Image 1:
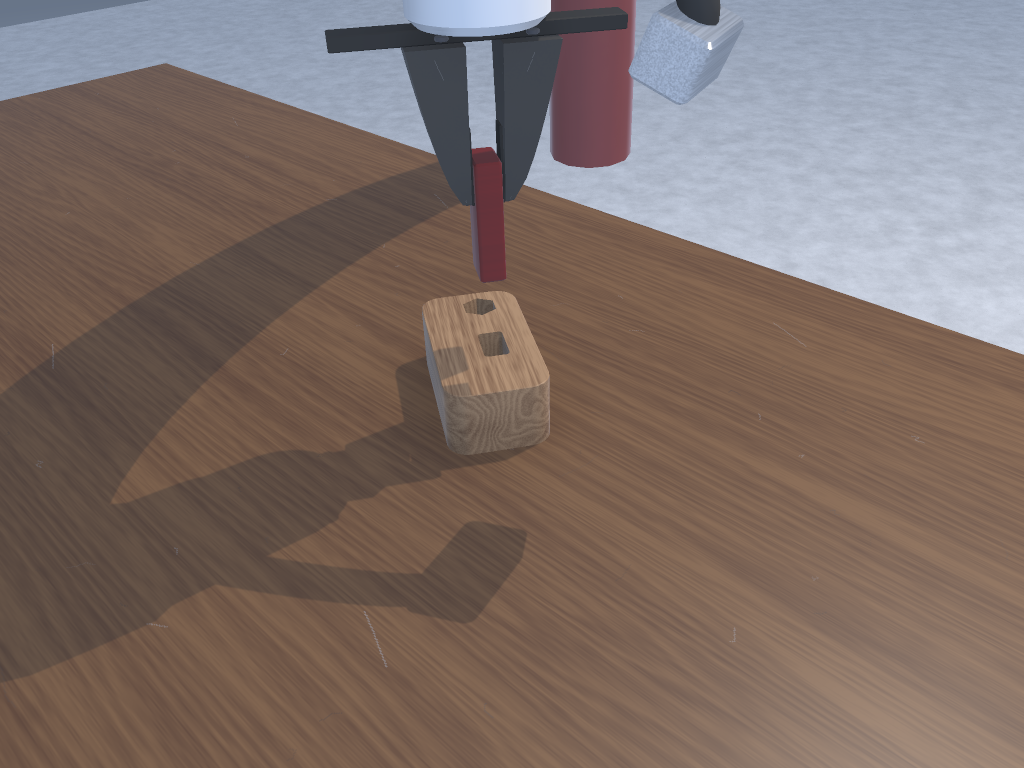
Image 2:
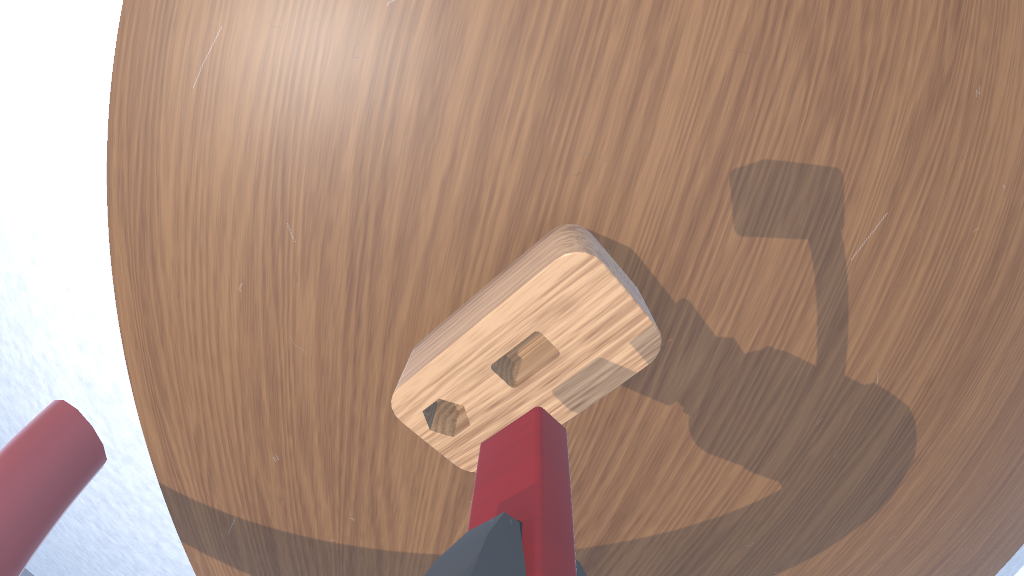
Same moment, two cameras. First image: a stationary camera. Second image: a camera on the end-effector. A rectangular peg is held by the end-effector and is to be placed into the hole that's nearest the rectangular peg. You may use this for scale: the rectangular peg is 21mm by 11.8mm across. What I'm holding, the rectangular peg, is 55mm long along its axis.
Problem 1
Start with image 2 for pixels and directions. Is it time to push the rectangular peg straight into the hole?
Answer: Yes. It's lined up and straight, so push it straight in.
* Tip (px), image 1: [489, 272]
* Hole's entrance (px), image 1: [493, 343]
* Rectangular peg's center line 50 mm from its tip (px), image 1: [484, 165]
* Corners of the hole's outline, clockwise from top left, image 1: [476, 334], [501, 331], [510, 353], [484, 357]
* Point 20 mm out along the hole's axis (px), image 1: [491, 307]
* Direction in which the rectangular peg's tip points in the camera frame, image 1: [0.03, 0.83, 0.55]
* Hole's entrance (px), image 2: [525, 360]
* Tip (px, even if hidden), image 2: [523, 436]
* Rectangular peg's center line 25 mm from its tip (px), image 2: [519, 510]
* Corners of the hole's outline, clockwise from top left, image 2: [488, 366], [537, 329], [562, 354], [513, 389]
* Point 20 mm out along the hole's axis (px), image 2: [523, 396]
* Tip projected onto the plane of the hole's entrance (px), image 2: [525, 360]
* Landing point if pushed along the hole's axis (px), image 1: [493, 344]
